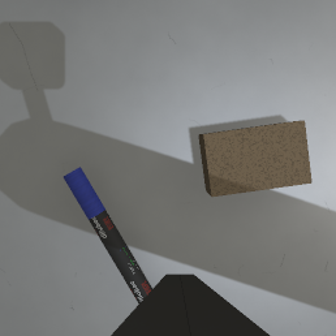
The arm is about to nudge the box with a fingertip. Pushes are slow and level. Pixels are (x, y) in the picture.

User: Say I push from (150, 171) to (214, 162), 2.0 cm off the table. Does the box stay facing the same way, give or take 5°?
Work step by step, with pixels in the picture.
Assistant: In the picture, it goes mostly right.
The center of mass is at (252, 157).
The push's line passes through the center of mass.
Pushing right, through the center of mass, slides it with almost no turn.
Answer: Yes.
